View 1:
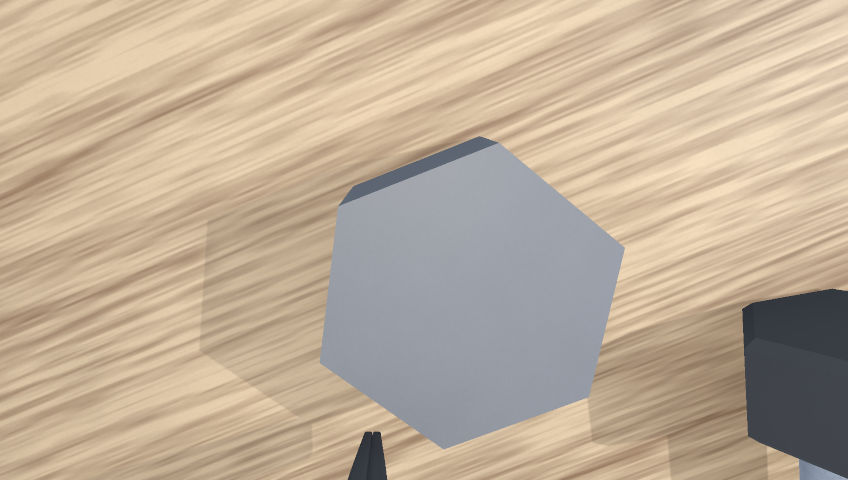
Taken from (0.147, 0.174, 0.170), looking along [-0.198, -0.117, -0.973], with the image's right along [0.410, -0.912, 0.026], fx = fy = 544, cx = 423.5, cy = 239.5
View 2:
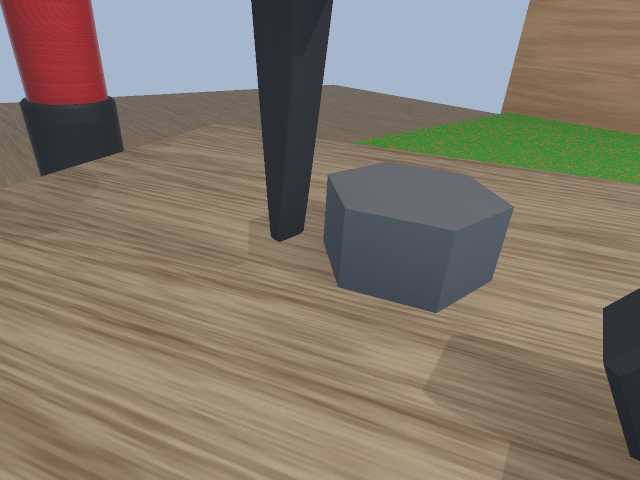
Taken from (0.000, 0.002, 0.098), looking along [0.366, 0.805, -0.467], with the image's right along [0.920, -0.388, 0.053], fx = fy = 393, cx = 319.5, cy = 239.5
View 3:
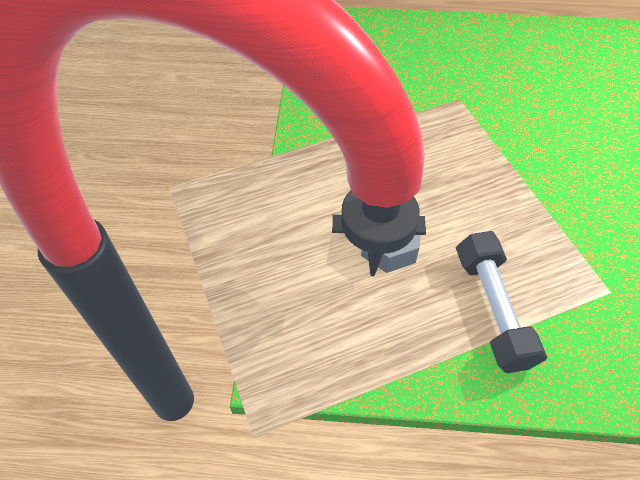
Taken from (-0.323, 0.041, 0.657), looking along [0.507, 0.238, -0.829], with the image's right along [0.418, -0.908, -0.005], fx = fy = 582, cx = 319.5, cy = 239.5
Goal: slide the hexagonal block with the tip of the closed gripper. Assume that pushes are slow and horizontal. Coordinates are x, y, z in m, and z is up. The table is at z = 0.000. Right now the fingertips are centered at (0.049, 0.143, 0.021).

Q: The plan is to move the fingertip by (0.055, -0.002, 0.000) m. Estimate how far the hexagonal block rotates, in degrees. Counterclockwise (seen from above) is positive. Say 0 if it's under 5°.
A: 0

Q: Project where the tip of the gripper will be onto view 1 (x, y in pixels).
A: (452, 297)

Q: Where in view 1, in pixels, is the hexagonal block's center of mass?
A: (462, 284)
